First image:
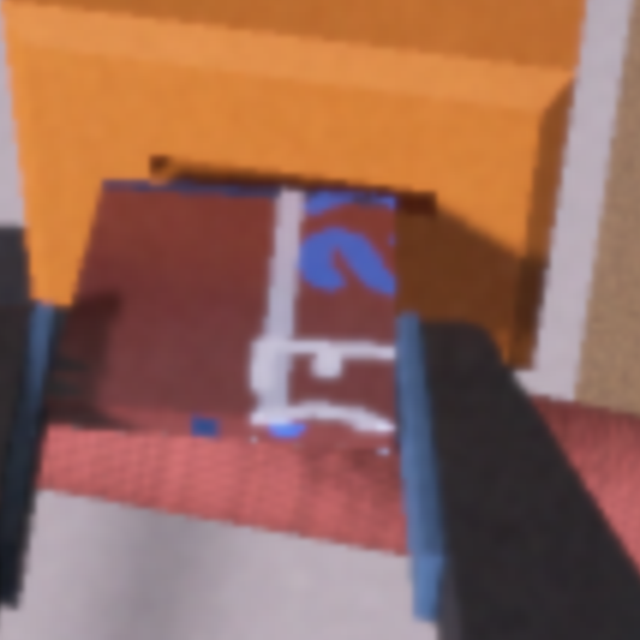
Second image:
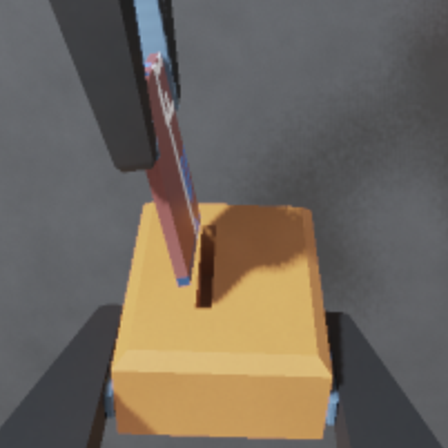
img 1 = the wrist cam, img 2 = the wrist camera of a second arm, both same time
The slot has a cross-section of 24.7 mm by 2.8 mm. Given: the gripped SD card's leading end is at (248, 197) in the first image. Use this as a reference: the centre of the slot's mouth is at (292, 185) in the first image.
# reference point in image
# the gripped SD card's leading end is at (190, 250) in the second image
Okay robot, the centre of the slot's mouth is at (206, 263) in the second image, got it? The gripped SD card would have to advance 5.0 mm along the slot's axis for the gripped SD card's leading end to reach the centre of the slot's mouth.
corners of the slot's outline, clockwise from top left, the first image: (149, 154), (437, 193), (435, 217), (151, 179)
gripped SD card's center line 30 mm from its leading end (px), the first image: (221, 411)
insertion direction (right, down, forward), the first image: [0.19, -0.68, 0.71]
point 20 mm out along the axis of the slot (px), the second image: (207, 169)
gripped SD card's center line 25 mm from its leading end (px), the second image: (155, 116)
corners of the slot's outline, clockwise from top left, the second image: (201, 225), (216, 225), (211, 308), (195, 308)
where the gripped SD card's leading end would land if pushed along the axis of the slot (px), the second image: (190, 272)
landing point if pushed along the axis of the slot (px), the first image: (260, 157)

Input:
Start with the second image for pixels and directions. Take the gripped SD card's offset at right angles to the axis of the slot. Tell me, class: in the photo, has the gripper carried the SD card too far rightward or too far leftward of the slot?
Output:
It has carried it too far leftward.

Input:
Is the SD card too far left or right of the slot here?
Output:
left

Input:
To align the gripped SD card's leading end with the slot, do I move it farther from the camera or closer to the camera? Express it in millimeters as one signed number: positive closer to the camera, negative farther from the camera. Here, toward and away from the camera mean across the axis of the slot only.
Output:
-2.6

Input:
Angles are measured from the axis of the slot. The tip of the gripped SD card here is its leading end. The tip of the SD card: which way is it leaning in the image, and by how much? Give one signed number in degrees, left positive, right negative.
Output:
-13°

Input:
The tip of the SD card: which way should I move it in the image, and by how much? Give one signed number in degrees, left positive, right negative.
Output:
13°

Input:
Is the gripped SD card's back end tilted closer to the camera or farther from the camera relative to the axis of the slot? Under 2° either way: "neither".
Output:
farther

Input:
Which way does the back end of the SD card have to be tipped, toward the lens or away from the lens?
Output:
Toward the lens

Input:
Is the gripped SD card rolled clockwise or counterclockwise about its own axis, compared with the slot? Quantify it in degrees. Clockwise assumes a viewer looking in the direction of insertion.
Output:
clockwise, 1°

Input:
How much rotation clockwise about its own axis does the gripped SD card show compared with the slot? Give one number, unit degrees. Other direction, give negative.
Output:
+1

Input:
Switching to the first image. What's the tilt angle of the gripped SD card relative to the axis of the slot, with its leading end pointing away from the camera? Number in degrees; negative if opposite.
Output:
+14

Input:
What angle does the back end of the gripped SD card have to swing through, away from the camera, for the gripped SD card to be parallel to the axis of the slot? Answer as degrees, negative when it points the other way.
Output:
+14
